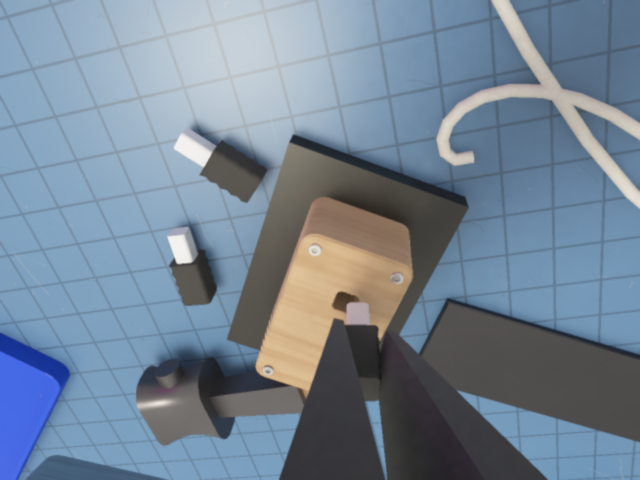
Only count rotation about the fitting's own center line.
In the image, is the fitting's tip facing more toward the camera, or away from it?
Away
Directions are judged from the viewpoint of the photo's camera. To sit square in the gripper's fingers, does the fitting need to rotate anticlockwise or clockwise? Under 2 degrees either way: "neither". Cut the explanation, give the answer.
Clockwise
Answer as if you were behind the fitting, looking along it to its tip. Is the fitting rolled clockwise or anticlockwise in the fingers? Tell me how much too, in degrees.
13 degrees anticlockwise
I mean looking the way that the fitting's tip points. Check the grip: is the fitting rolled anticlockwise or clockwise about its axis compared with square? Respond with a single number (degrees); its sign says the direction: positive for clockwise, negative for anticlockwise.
-13
